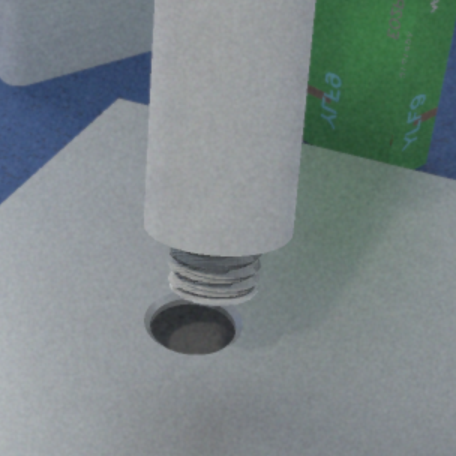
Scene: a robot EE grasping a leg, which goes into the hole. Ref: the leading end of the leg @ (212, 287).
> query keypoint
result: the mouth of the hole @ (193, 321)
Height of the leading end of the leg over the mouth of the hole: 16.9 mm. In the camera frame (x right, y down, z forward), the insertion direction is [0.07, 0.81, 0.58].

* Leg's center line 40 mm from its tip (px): (229, 65)
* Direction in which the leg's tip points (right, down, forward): [0.01, 0.93, 0.38]
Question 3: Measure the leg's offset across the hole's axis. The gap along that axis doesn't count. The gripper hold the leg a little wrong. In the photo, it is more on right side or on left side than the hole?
Right side
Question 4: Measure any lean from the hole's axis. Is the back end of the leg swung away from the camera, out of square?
Yes
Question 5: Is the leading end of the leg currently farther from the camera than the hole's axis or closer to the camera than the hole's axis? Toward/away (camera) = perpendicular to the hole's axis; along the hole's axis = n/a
Closer
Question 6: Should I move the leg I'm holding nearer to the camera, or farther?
I should move it farther.
